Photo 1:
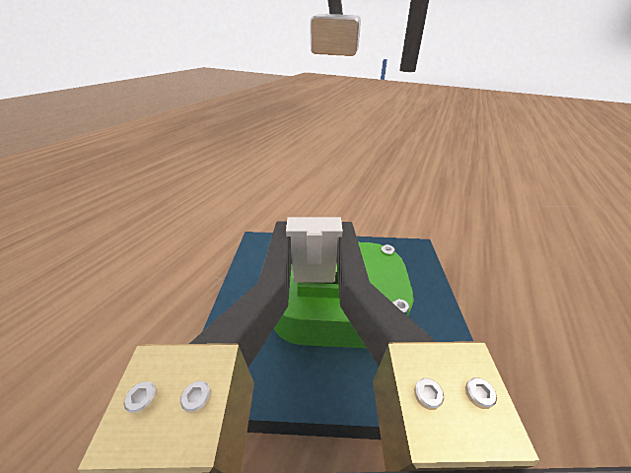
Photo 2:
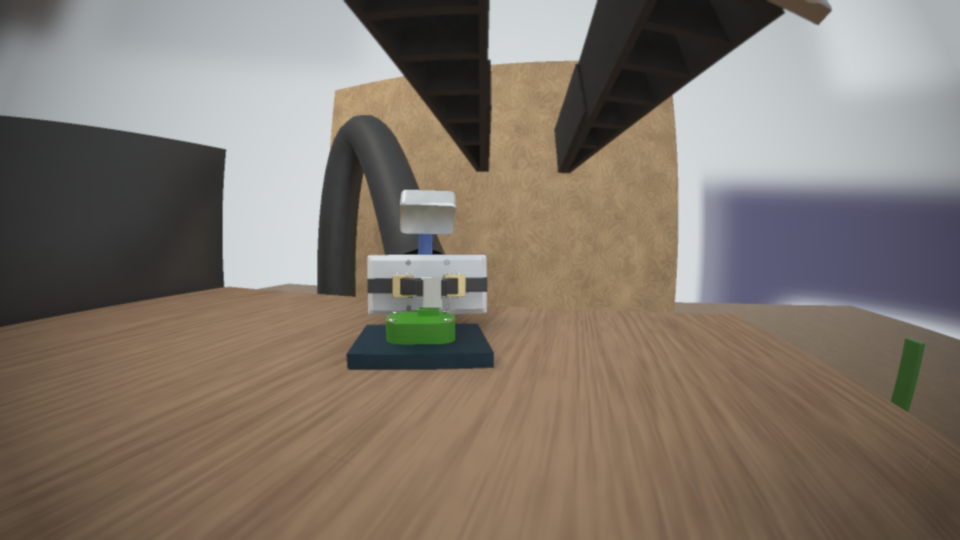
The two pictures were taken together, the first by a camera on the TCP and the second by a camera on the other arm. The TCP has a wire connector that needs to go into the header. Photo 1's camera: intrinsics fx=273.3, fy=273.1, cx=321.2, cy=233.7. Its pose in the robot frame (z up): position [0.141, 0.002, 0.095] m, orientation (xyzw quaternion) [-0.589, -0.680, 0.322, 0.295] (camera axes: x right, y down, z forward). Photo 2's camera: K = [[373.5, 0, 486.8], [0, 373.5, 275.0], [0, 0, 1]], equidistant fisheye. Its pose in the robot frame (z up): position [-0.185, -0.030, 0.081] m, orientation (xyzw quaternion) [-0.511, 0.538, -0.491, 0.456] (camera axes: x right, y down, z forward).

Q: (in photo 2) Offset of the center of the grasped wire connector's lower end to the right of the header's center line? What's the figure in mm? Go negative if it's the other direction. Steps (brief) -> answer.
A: Tip at [432, 307], header at [428, 308]
Gap along the axis ≈ 0.4 mm
Pushed straight in, it lands at [432, 308]
Its miss has a component of 3.7 px to the right
Scale that way ≈ 1.37 px/mm
Offset = 3.7 / 1.37 = 2.7 mm
Final answer: 2.7

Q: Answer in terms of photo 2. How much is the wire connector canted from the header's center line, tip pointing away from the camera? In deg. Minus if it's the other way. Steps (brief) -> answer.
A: If it were straight, the wire connector would be seen about 79° from end-on
It's seen about 84° from end-on
Its tail end leans 84 - 79 = 5° further from the camera, so its tip points nearer to the camera
Final answer: -5

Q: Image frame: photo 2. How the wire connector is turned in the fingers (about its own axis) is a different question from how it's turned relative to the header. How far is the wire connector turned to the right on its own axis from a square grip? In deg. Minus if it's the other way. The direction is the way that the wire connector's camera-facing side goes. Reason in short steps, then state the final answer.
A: Across its tip, its midline runs from [423, 307] to [441, 307]
Square in the fingers, that would run from [423, 307] to [441, 307]
So it's rolled about 0°
Final answer: 0

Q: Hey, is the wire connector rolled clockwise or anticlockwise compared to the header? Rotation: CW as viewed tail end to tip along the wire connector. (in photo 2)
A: Anticlockwise
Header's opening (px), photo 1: [322, 277]
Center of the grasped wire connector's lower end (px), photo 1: [314, 276]
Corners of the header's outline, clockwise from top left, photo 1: [302, 270], [343, 272], [343, 284], [301, 282]
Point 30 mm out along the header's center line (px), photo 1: [325, 195]
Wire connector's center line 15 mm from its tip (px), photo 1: [314, 243]
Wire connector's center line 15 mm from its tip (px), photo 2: [431, 287]
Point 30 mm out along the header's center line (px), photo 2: [428, 266]
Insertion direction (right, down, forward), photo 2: [-0.01, 0.99, 0.10]
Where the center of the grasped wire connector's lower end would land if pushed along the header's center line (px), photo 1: [314, 277]

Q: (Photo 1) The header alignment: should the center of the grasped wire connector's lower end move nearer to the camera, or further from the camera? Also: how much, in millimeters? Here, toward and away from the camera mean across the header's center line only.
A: 0.0 mm
